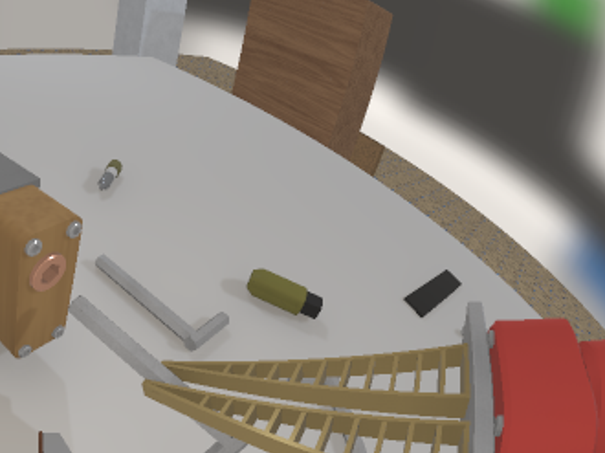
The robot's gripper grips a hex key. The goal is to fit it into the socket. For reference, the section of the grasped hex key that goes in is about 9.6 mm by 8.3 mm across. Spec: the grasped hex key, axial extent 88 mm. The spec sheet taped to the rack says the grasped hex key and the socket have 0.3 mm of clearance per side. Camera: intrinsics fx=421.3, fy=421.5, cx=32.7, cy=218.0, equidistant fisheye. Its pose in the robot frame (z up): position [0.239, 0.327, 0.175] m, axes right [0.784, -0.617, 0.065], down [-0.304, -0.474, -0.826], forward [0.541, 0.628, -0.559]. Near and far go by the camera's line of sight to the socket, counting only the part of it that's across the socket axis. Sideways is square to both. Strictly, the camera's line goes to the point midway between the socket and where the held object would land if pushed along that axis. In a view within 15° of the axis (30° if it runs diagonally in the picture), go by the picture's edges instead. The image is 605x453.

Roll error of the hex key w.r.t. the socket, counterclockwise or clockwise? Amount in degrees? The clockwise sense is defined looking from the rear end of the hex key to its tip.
Hard to tell from this view: probably between 25° clockwise and 8° counterclockwise. A closer look or another angle would help.

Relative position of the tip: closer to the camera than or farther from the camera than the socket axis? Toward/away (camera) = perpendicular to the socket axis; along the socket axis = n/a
farther

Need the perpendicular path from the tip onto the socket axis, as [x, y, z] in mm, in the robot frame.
[-3.6, 0.0, 8.5]

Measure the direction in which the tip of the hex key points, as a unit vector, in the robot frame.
[-0.11, 0.98, 0.15]

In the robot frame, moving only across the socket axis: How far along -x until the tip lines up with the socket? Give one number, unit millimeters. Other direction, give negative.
3.6

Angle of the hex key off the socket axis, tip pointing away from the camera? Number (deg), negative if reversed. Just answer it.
-11

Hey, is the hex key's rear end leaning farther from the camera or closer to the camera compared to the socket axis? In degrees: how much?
farther, 11°

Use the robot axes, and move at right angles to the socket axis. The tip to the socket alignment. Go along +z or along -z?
+z

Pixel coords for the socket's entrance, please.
(50, 274)

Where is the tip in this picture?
(74, 302)

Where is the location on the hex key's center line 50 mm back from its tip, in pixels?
(170, 385)

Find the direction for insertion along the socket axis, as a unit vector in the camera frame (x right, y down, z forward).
[-0.62, -0.47, 0.63]

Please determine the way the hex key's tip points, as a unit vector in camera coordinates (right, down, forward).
[-0.68, -0.56, 0.47]

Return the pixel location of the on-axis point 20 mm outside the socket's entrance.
(84, 303)

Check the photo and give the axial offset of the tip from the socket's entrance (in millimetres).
12.2 mm

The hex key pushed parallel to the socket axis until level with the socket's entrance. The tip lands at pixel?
(55, 285)
